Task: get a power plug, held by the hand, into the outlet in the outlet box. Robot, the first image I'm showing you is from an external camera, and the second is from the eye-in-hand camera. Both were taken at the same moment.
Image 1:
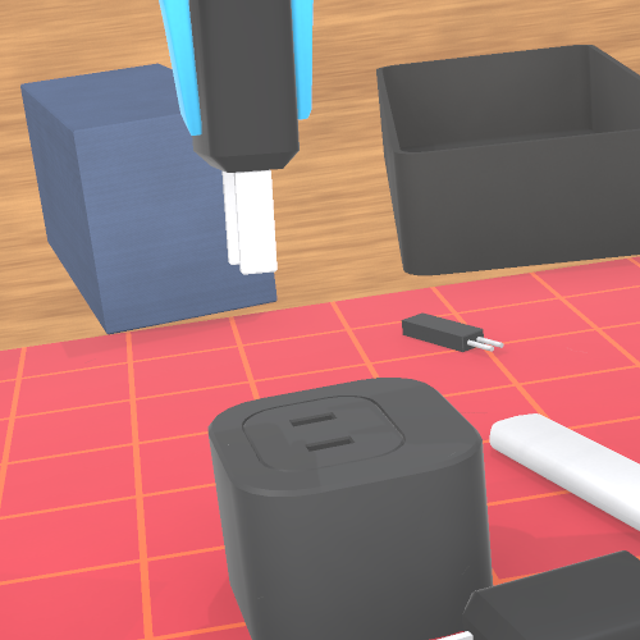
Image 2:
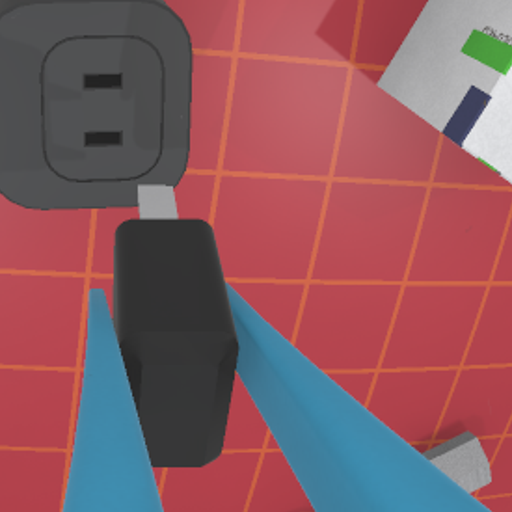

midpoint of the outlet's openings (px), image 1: (321, 431)
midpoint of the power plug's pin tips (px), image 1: (252, 268)
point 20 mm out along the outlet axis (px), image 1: (309, 325)
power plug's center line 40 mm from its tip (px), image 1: (237, 39)
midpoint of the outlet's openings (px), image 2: (103, 110)
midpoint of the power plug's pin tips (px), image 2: (153, 218)
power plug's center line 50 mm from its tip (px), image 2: (174, 413)
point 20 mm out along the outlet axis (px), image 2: (112, 142)
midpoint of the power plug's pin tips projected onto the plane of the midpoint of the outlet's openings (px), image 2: (134, 161)
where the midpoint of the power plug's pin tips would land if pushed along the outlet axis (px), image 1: (271, 416)

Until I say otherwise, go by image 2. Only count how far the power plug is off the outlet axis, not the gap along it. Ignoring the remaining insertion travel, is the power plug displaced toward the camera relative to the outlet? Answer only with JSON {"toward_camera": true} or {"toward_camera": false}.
{"toward_camera": false}

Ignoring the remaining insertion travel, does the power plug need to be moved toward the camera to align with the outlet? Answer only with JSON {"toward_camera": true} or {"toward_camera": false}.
{"toward_camera": true}

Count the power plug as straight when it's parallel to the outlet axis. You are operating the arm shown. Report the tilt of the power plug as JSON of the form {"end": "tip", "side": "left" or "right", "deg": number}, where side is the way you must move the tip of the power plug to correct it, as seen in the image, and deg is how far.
{"end": "tip", "side": "left", "deg": 6}

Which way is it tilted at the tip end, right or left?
right

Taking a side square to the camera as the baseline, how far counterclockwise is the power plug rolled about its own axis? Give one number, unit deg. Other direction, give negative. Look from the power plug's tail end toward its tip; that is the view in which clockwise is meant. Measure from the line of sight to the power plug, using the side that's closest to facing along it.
-8

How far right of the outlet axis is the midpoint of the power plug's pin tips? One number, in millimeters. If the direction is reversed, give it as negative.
3.0

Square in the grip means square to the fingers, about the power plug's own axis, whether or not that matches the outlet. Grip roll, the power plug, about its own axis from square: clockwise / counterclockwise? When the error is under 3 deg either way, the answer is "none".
none

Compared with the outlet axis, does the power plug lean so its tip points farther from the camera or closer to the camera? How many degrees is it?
closer, 4 deg

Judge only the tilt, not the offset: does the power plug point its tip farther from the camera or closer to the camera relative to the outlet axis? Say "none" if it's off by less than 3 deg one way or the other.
closer
